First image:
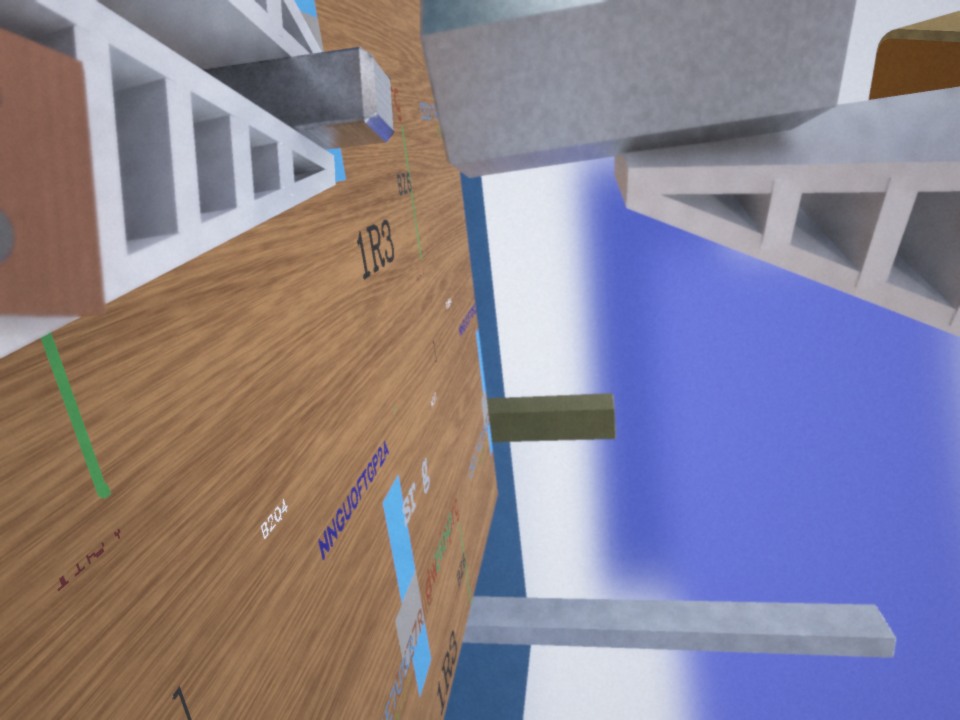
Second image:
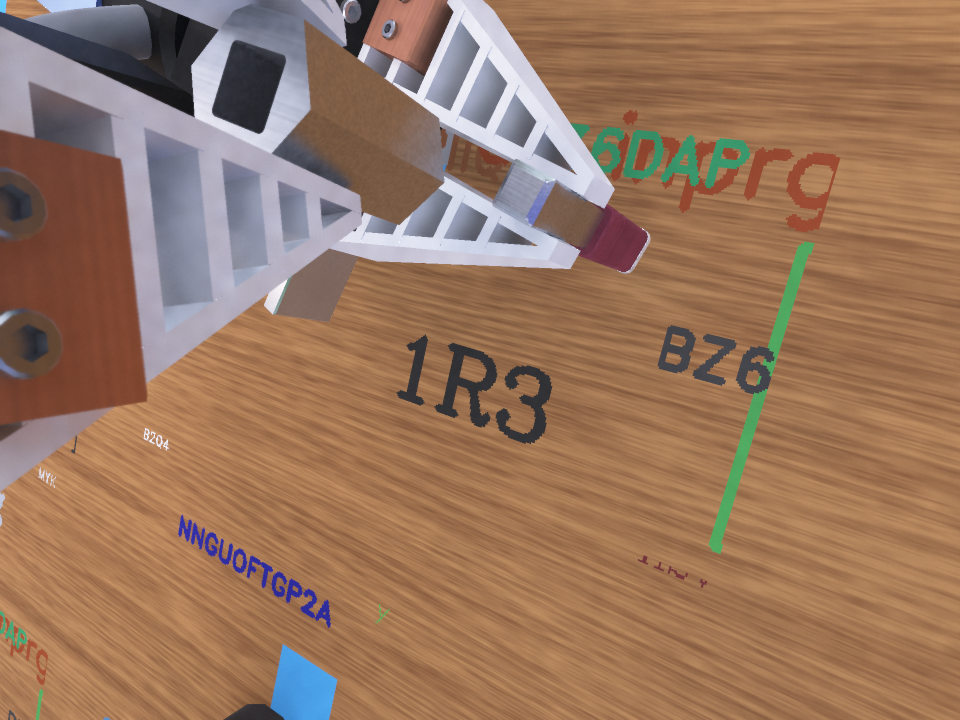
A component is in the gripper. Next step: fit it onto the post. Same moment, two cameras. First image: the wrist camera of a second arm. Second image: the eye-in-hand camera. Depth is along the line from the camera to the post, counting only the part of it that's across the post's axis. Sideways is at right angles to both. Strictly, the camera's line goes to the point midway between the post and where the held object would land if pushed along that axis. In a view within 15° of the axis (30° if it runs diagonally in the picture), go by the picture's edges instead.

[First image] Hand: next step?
Tilt the component's rear end 2 deg down in the image, pivoting on its leading end. Turn it 7 deg clockwise, as seen from its rear end. Shift the component 1 mm down in the image and 19 mm away from the camera. Then push it straight on.
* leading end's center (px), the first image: (445, 73)
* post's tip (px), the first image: (383, 95)
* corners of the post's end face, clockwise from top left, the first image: (371, 52), (390, 77), (394, 135), (376, 116)
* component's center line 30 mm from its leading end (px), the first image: (762, 17)
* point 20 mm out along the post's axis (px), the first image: (534, 76)
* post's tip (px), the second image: (520, 191)
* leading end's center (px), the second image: (395, 163)
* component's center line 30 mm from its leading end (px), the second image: (270, 98)
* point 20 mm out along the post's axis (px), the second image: (468, 163)
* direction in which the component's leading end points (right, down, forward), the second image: [0.42, -0.01, 0.91]
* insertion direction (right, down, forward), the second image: [0.45, -0.04, 0.89]
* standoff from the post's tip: 12 mm
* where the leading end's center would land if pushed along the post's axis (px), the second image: (431, 179)
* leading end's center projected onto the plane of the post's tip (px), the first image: (331, 89)
